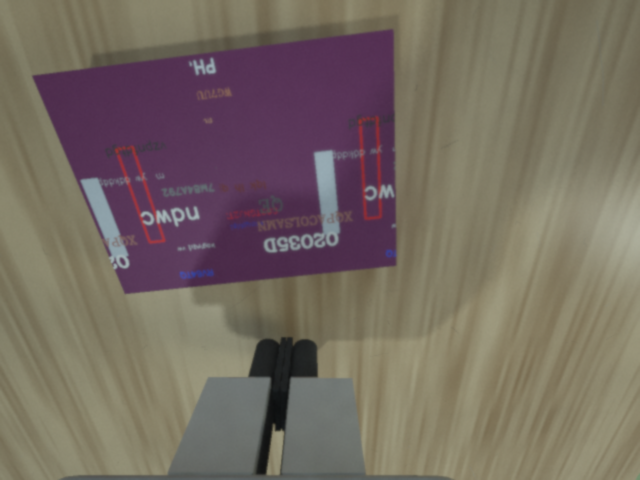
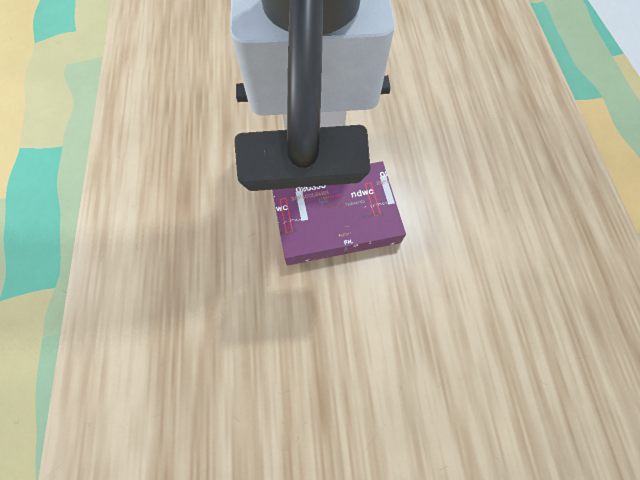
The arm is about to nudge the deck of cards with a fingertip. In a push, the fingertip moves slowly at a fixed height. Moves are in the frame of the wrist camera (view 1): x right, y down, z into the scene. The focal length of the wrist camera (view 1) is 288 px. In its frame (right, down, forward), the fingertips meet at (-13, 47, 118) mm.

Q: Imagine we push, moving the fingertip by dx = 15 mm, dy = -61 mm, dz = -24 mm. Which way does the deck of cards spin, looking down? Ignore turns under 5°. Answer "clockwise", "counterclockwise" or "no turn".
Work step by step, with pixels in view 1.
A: The push goes from (287, 355) to (326, 196).
In view 1, it goes mostly up.
The center of mass is at (244, 177).
The push's line passes right of the center of mass.
Pushing up, right of the center of mass, turns it counterclockwise.
Answer: counterclockwise

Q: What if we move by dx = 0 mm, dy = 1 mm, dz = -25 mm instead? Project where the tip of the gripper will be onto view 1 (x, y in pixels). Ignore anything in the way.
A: (278, 389)

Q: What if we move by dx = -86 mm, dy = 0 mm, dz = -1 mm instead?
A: (75, 356)
